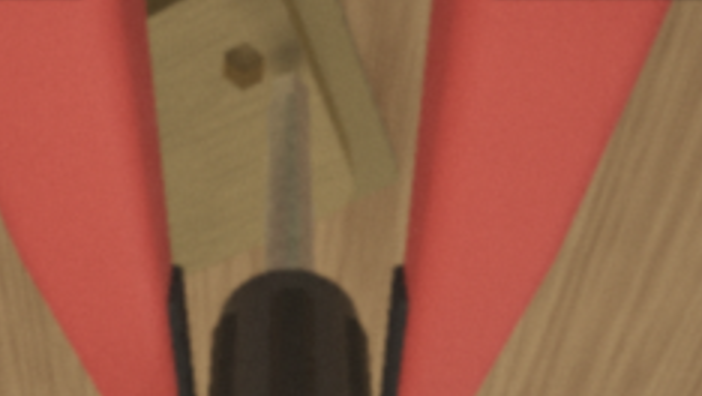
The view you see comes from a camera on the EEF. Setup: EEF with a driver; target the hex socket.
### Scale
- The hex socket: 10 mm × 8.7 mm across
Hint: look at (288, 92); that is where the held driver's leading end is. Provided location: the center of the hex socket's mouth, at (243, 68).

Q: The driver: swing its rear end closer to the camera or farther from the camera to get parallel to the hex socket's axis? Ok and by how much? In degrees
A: Closer, 3°

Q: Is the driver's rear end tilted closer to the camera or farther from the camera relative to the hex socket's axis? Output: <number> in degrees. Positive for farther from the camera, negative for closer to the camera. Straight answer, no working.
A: +3

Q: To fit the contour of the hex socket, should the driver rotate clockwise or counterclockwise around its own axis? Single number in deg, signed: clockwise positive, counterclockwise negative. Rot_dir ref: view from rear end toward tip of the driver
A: -4

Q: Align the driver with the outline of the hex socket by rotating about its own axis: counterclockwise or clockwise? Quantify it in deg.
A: Counterclockwise, 4°

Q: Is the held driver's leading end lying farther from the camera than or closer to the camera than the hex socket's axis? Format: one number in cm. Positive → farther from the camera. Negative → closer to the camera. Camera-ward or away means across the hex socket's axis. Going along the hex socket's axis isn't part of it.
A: +0.09

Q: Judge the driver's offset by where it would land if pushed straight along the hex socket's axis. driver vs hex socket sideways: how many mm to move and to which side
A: 10.2 mm, left

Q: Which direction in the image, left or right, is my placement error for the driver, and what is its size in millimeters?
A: Right, 10.2 mm
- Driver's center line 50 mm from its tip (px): (288, 216)
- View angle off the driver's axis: 24°
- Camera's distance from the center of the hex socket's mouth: 23.8 cm
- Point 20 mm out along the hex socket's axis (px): (241, 105)
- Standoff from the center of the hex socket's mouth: 1.05 cm
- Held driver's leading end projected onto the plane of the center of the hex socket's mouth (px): (288, 73)
